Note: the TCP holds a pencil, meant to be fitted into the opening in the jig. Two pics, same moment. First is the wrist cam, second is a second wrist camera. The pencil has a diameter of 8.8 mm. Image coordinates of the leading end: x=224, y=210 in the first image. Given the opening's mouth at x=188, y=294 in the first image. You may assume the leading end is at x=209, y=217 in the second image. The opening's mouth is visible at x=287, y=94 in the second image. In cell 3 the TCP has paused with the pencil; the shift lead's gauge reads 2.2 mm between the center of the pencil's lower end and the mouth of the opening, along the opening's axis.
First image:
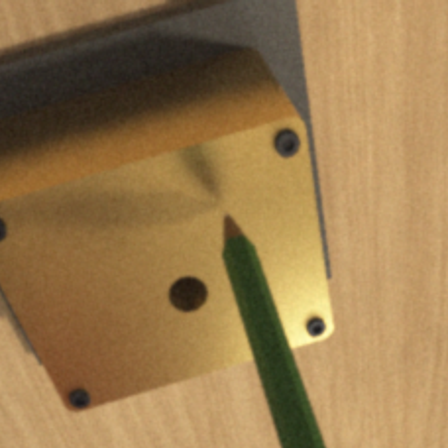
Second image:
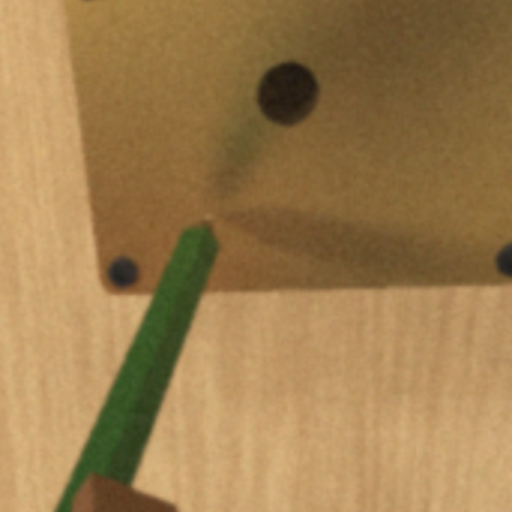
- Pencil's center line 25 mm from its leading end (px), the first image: x=243, y=266
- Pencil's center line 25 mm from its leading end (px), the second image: x=191, y=260
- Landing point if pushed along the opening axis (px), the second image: x=211, y=213
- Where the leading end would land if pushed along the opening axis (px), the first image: x=223, y=206
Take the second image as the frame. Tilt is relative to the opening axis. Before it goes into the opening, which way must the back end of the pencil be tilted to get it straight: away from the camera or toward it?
The back end must be tilted 3° away from the camera.
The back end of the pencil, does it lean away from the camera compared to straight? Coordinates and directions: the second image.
No
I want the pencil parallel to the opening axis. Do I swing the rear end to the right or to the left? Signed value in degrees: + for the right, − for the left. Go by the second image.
-1
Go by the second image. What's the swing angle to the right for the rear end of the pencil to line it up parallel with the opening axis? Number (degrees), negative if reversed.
-1
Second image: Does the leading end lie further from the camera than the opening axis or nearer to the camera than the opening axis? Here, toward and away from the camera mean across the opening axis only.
Further
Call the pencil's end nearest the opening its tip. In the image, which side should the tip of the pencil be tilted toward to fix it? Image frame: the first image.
Left
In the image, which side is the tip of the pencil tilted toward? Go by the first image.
Right
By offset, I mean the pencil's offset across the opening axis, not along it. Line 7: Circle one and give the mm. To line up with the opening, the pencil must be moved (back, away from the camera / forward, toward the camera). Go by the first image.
Back, away from the camera, 20.7 mm
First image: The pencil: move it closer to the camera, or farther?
Farther
